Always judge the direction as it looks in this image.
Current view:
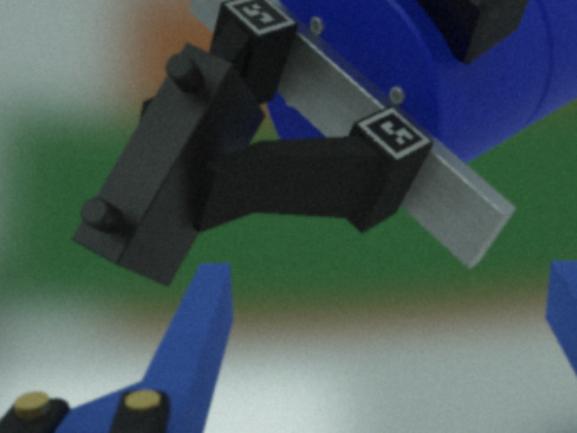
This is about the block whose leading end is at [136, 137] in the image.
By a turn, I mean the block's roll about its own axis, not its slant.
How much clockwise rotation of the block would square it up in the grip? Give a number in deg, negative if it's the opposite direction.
17
